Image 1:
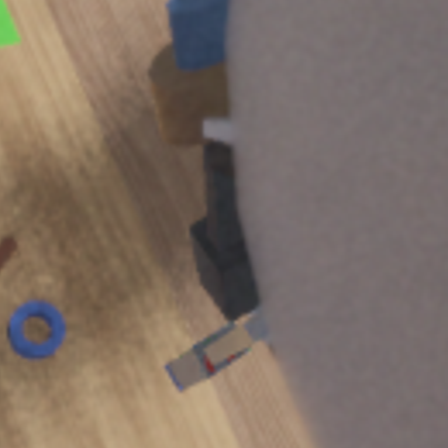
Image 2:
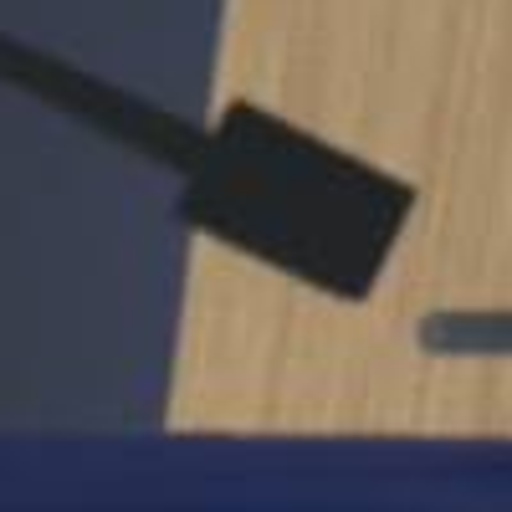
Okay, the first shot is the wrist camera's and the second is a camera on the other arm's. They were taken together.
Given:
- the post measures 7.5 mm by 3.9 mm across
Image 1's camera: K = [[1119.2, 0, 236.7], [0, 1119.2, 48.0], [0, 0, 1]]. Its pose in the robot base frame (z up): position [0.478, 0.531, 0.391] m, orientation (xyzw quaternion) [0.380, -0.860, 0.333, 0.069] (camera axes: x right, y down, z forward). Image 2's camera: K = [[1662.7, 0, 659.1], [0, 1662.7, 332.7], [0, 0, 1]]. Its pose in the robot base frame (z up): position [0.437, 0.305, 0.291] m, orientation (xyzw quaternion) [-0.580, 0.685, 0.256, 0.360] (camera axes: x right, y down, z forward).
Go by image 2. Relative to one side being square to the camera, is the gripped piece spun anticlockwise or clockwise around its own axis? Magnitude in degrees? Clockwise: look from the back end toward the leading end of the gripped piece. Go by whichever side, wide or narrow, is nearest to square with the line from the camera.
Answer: Anticlockwise, 5 deg

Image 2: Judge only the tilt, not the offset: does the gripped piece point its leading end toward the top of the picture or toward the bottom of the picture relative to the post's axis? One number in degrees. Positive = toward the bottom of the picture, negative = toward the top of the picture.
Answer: 26

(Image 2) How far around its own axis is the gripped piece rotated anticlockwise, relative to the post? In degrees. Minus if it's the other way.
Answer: -2
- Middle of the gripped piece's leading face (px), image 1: (248,281)
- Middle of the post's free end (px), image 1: (267,321)
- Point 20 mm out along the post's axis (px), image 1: (290,307)
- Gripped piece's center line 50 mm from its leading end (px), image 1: (224,97)
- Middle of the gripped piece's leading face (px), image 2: (378,247)
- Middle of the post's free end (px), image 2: (423,333)
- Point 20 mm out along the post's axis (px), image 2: (186,333)
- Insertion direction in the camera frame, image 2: [0.94, 0.00, 0.33]
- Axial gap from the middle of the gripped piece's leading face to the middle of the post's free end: 4 mm
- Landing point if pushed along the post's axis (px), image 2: (423,248)
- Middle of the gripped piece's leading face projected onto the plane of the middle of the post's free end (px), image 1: (244,284)

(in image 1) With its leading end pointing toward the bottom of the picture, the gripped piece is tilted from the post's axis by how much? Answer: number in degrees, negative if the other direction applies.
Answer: 22

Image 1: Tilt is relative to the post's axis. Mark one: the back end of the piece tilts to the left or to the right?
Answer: left

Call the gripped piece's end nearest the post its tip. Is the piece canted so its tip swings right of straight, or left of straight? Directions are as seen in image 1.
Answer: Right
